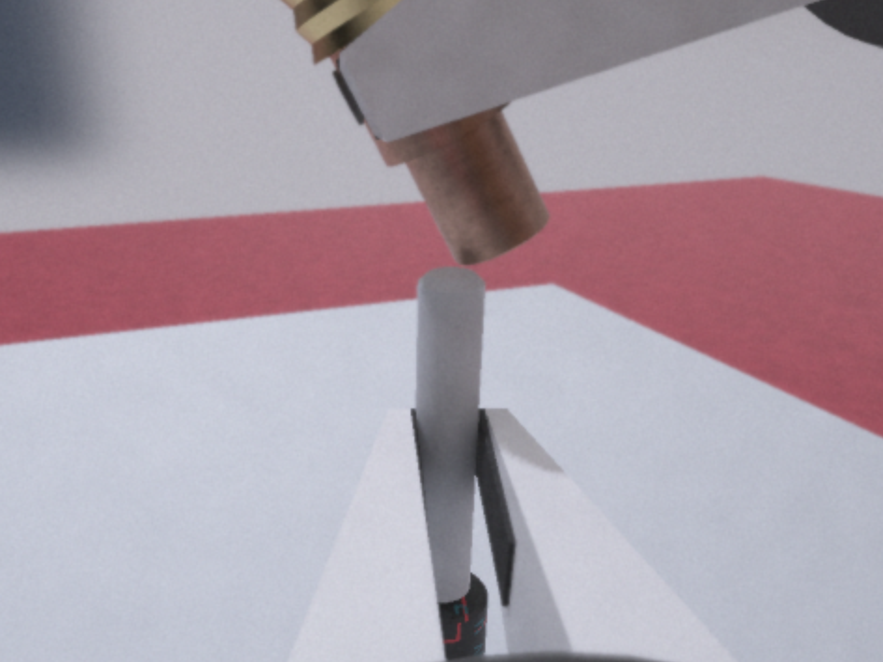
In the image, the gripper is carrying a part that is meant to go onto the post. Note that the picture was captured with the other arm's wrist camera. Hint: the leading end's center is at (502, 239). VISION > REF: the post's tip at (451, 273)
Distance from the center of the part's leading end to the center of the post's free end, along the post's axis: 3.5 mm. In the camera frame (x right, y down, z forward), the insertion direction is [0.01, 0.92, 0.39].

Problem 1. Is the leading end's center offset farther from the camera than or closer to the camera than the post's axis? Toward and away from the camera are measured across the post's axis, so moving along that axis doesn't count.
Farther
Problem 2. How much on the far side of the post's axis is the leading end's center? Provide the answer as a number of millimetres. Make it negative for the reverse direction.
6.4
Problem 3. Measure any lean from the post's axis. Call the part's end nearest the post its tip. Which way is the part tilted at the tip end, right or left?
Right
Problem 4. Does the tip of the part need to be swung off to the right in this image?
No.
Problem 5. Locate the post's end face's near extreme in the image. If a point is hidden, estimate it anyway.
(450, 280)
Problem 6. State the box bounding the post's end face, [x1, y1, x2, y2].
[427, 266, 476, 280]
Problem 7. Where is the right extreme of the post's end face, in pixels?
(476, 274)
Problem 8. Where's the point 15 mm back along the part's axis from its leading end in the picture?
(457, 147)
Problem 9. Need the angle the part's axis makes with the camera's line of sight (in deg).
74°
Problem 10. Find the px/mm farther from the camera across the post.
2.0
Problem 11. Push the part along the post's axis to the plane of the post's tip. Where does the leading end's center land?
(501, 262)
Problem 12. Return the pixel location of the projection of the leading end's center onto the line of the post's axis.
(452, 249)
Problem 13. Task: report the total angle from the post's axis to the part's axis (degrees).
28°
